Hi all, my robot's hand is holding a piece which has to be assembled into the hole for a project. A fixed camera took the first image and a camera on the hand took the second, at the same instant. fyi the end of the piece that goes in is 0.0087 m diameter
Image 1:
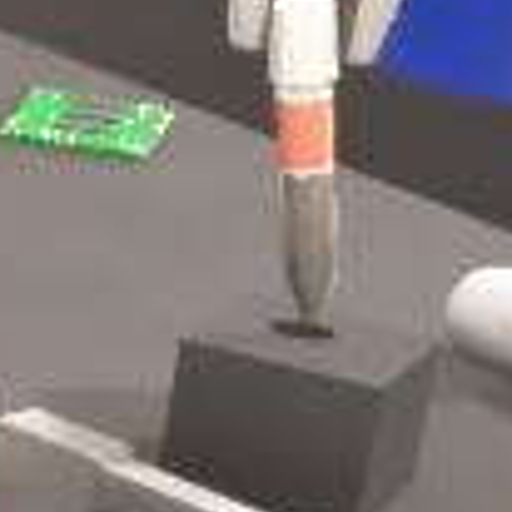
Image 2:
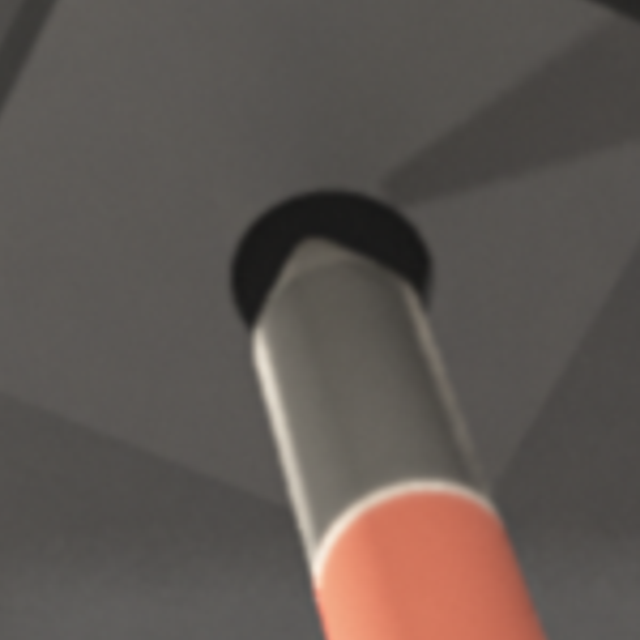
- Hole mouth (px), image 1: (301, 330)
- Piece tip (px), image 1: (311, 323)
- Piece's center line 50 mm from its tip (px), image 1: (301, 32)
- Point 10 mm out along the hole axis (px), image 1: (312, 274)
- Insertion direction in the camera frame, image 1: [-0.10, 0.93, 0.35]
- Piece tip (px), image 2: (314, 255)
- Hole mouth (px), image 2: (332, 279)
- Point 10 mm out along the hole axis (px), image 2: (324, 382)
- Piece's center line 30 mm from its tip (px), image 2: (426, 607)
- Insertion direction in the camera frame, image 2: [-0.03, -0.34, 0.94]
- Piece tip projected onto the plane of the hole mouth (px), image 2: (316, 234)
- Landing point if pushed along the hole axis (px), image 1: (309, 335)

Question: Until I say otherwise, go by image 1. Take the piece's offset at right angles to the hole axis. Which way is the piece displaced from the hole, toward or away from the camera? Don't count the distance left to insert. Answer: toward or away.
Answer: toward

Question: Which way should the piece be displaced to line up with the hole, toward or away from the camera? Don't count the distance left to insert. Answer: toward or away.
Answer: away

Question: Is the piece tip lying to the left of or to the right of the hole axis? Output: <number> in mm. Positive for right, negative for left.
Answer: 1.4

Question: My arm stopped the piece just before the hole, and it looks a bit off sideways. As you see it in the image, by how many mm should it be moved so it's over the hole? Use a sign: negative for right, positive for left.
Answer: +1.4 mm

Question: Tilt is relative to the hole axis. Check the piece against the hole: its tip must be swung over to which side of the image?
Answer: Left

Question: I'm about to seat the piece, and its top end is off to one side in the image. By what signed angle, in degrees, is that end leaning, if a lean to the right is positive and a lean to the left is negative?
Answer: -11.9°

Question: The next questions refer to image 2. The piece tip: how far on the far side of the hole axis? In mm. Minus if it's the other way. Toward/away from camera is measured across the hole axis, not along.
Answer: -2.8

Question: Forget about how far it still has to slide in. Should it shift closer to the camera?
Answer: No

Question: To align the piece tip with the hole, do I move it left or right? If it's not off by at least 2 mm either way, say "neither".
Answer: neither

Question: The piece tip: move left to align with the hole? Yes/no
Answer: No
